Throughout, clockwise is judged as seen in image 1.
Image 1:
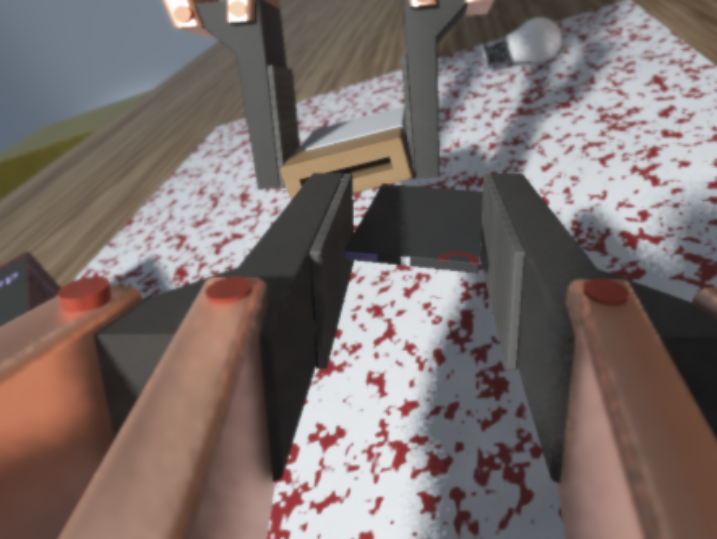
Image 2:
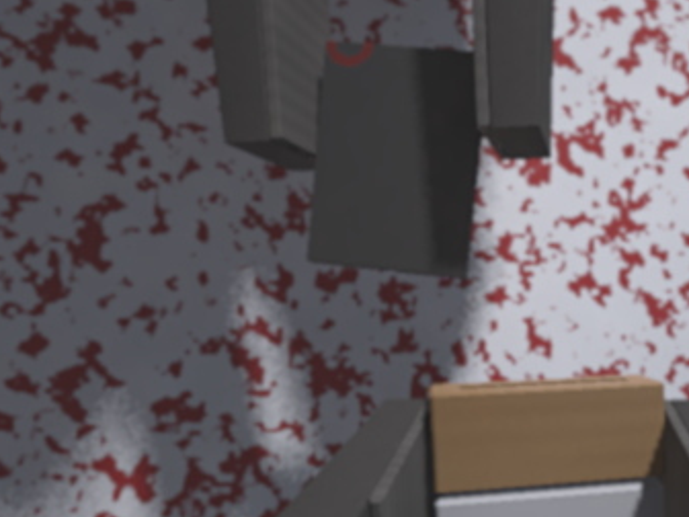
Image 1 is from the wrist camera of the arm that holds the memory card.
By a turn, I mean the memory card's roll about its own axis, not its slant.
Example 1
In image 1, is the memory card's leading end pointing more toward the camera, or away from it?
away
